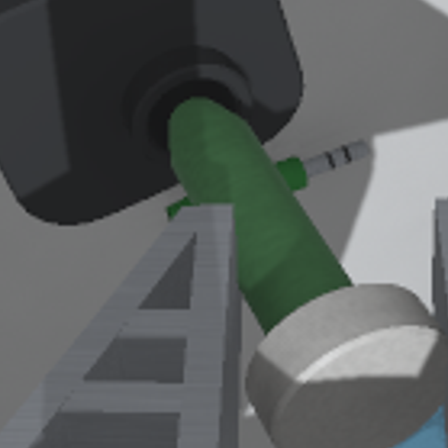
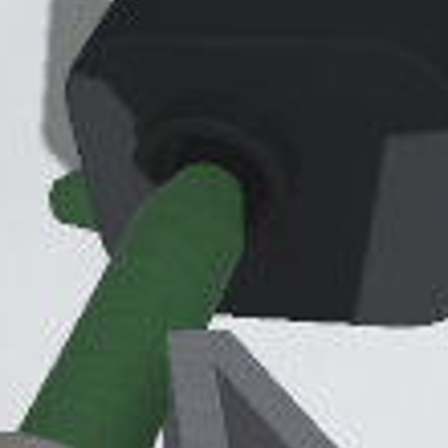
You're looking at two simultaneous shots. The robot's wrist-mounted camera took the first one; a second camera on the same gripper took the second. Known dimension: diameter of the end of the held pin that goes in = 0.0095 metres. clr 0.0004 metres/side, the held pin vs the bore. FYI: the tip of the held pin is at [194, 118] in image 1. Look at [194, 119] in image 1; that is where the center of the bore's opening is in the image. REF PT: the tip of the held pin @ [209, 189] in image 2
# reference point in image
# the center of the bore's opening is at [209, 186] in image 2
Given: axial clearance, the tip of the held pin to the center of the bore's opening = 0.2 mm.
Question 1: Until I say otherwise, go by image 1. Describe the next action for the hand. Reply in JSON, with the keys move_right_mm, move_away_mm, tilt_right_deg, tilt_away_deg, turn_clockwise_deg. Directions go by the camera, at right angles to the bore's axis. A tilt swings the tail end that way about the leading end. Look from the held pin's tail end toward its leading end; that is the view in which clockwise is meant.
{"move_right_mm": 0.0, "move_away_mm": 0.2, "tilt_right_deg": 0, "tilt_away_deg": 0, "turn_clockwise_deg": 0}
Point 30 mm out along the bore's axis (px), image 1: [303, 300]
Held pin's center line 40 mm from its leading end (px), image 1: [349, 372]
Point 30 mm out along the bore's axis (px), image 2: [85, 437]
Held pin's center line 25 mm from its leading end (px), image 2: [109, 393]
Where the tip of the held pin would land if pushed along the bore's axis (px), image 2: [209, 188]
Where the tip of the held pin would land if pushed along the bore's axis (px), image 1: [193, 118]
